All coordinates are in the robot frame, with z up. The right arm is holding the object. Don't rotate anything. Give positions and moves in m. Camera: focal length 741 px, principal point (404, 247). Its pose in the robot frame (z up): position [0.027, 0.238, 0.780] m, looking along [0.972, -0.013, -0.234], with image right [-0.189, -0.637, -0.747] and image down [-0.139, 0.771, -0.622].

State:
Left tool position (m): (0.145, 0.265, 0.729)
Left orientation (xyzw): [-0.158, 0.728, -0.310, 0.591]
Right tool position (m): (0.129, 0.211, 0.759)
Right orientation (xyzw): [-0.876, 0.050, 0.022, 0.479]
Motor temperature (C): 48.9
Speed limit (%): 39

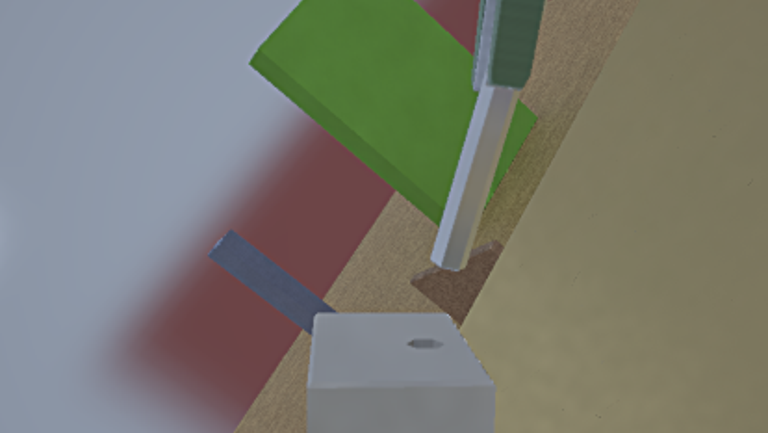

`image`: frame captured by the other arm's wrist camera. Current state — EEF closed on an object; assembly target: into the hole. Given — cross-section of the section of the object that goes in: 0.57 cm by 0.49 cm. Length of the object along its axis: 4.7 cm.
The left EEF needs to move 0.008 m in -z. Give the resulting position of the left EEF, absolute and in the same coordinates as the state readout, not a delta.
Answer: (0.145, 0.265, 0.721)
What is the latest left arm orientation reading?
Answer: [-0.158, 0.728, -0.310, 0.591]
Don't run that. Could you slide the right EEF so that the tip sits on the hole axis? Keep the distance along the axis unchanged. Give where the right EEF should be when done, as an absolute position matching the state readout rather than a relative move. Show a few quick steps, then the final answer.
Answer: Now at (0.129, 0.211, 0.759)
Move by (0.000, 0.002, 0.002)
x: 0.129 + 0.000 = 0.129
y: 0.211 + 0.002 = 0.213
z: 0.759 + 0.002 = 0.761
=> (0.129, 0.213, 0.761)
